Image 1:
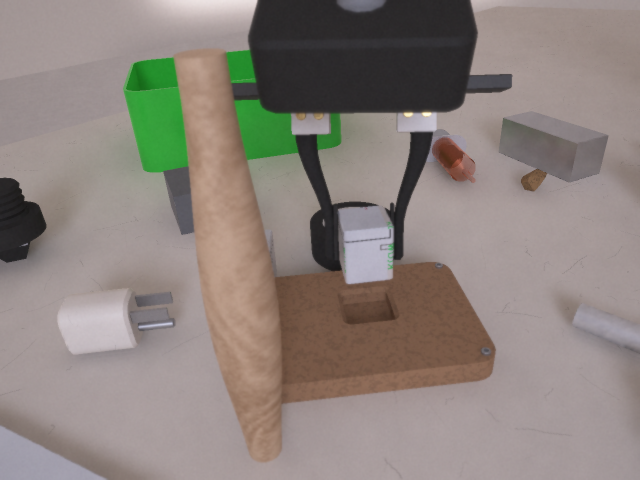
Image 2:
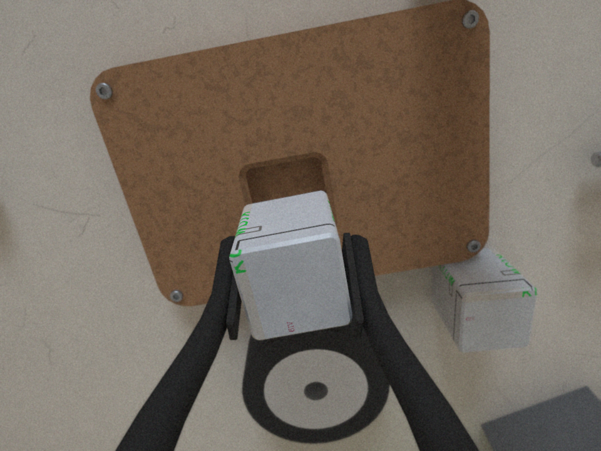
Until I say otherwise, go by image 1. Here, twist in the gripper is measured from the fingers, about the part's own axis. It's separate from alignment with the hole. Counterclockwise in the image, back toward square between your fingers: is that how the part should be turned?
No
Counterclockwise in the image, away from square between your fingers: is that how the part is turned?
Yes
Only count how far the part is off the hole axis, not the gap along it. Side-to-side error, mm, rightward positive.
-0.9 mm
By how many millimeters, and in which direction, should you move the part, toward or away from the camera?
3.4 mm toward the camera
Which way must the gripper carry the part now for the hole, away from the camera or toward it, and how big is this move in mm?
Toward the camera, 3.4 mm.
